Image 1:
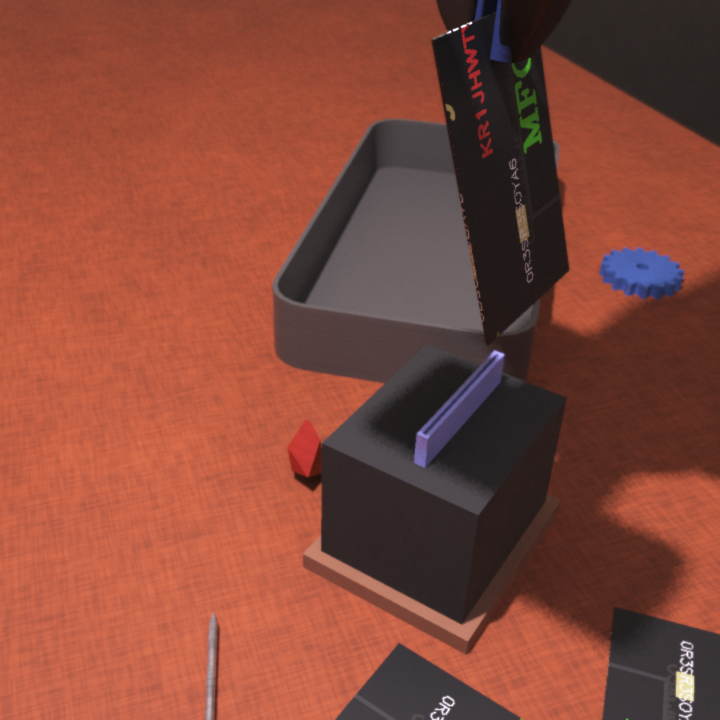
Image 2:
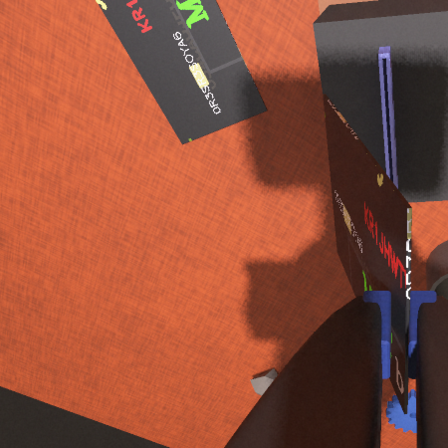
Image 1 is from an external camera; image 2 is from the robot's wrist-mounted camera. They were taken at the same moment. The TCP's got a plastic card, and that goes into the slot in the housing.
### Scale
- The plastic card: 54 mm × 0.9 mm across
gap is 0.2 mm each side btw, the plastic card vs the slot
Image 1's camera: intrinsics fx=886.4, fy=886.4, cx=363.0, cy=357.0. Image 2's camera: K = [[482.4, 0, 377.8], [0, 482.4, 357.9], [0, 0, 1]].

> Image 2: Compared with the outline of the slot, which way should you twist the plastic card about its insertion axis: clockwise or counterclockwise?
Twist it counterclockwise.
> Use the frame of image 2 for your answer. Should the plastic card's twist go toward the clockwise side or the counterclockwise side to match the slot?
counterclockwise
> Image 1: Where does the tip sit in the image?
(530, 305)
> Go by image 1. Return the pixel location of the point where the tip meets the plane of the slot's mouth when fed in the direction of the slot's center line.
(513, 410)
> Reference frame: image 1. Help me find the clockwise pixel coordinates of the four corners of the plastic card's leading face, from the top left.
(488, 343), (565, 272), (567, 272), (491, 343)
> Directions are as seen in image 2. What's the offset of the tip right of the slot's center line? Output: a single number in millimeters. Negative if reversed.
-17.9
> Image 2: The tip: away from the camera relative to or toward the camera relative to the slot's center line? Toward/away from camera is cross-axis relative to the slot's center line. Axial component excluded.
away
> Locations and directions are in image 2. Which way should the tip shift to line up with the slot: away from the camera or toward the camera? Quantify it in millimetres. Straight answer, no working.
toward, 5.5 mm
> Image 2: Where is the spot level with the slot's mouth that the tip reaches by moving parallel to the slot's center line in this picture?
(343, 140)
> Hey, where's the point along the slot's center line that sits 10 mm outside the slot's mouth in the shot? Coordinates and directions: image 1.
(466, 368)
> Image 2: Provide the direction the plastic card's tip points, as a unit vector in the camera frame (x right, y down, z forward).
[-0.26, -0.63, 0.73]
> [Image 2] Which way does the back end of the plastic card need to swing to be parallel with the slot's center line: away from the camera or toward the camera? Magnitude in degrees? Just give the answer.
away, 5 degrees
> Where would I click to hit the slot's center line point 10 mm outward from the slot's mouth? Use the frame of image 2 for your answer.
(388, 144)
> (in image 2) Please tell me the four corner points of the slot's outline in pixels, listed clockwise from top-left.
(382, 61), (386, 61), (394, 198), (391, 198)
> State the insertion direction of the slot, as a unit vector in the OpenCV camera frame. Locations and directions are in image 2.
[0.04, -0.67, 0.74]
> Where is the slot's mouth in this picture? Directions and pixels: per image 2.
(389, 136)
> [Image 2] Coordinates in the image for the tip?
(331, 181)
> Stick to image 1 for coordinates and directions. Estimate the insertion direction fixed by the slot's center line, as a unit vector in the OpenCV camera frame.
[-0.03, 0.81, 0.58]
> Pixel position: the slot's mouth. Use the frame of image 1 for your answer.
(463, 391)
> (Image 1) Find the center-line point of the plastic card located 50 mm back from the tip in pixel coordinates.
(506, 147)
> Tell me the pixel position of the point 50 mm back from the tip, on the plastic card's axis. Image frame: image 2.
(367, 249)
